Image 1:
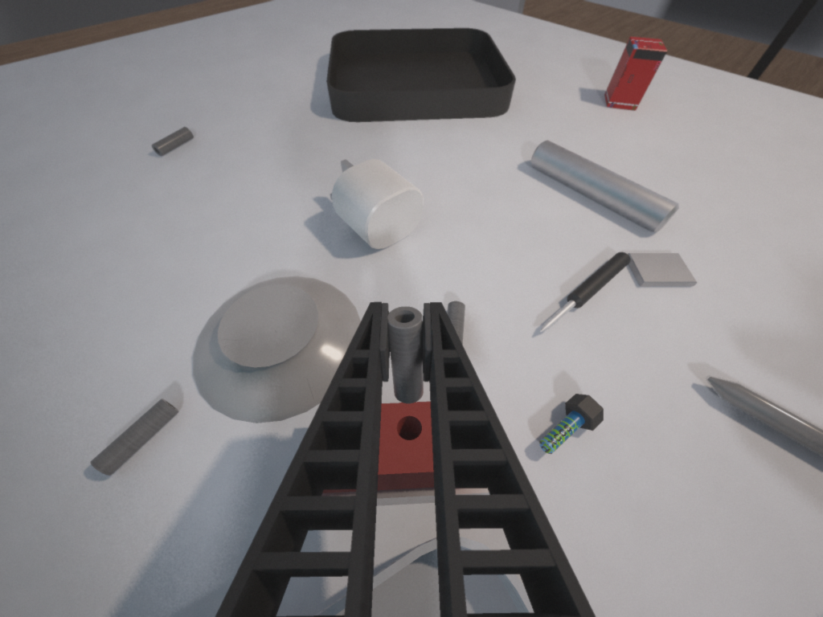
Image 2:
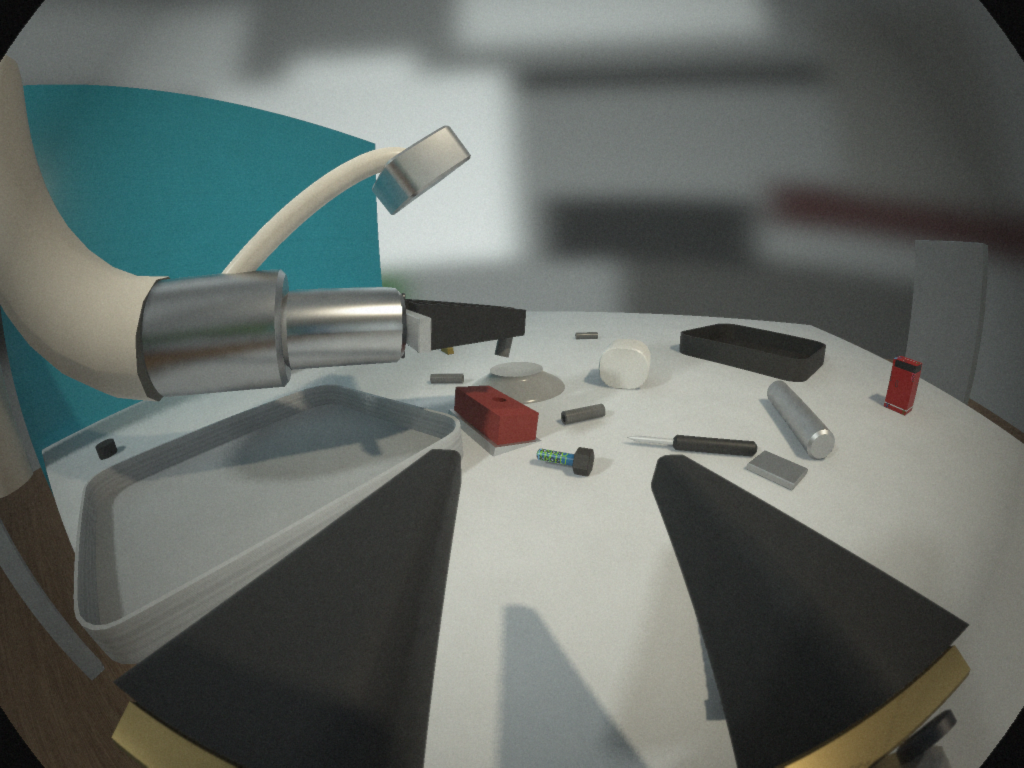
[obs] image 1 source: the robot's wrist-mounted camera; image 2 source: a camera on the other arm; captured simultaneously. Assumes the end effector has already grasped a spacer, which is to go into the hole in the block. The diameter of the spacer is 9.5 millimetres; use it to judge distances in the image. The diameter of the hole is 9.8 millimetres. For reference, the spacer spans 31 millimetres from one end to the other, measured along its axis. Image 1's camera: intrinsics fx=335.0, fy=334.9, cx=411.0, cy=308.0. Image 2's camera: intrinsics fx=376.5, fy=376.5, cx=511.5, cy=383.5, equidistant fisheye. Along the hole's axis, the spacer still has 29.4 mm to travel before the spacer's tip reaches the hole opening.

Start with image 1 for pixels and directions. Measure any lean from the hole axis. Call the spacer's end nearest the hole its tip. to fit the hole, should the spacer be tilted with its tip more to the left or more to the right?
left
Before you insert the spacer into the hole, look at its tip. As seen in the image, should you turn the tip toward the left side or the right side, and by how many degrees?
The left side, 2 degrees
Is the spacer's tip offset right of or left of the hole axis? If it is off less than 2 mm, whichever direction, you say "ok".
ok
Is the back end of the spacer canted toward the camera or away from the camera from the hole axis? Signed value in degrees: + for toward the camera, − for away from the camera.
-9
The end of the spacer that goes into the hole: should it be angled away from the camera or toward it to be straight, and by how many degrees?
Away from the camera, 9°
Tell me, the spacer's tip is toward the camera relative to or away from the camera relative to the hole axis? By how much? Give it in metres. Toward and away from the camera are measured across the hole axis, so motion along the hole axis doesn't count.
toward, 0.0013 m
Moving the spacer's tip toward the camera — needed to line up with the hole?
no
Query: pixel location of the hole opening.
(409, 427)
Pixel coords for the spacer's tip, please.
(408, 391)
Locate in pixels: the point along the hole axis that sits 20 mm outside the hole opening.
(409, 402)
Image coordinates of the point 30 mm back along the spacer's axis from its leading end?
(404, 318)
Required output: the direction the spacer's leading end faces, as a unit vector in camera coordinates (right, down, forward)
[0.03, 0.79, 0.61]
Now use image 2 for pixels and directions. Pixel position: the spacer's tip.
(501, 355)
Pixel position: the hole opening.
(499, 399)
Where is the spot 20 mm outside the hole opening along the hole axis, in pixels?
(502, 370)
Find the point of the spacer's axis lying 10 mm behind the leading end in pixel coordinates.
(504, 340)
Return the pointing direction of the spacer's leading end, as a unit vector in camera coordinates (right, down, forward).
[-0.21, 0.97, 0.13]
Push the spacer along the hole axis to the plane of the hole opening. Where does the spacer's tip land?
(497, 399)
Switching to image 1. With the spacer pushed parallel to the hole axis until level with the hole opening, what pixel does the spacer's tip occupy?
(409, 430)
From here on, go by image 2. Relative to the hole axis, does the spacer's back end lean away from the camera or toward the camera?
away
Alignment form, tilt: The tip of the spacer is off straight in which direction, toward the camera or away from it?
The tip is off straight by 6° toward the camera.
